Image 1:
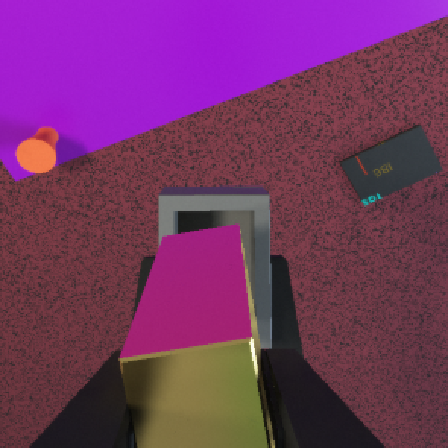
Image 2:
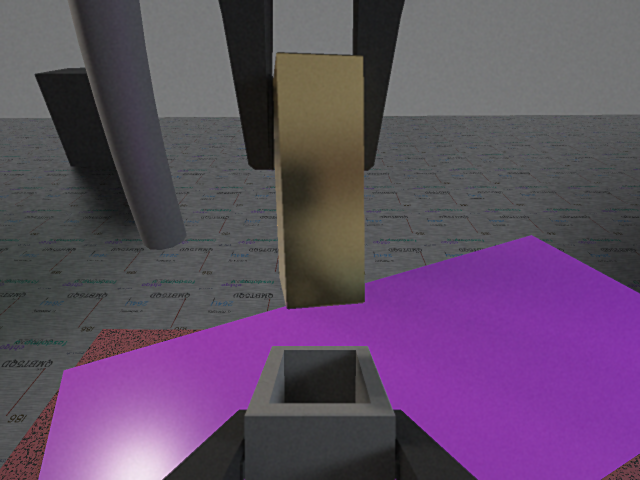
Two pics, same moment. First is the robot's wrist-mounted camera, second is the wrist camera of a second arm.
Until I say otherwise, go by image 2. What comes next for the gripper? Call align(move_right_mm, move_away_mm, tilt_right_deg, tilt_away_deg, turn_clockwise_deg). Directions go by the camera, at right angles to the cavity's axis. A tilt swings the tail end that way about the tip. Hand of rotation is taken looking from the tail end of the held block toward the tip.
align(1.1, -2.0, 1, 6, 10)
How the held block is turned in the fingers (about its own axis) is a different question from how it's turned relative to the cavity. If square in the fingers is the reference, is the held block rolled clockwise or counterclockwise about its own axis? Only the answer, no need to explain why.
counterclockwise
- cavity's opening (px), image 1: (214, 271)
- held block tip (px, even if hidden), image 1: (211, 289)
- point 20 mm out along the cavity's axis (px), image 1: (215, 288)
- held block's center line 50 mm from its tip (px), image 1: (206, 392)
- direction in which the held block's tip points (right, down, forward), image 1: [0.02, -0.02, 1.00]
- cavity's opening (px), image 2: (319, 372)
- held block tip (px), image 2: (316, 289)
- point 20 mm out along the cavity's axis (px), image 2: (319, 311)
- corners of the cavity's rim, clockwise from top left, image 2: (284, 350), (355, 350), (371, 403), (268, 403)
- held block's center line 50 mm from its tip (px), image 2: (312, 133)
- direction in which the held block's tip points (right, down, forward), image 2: [0.03, 0.99, 0.14]
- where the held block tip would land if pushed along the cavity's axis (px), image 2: (316, 369)
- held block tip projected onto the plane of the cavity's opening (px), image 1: (211, 265)
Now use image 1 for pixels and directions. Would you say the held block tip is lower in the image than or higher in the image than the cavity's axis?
higher
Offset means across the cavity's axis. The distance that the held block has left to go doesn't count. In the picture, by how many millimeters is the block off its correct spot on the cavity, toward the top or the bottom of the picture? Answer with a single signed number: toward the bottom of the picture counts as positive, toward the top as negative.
-2.0 mm
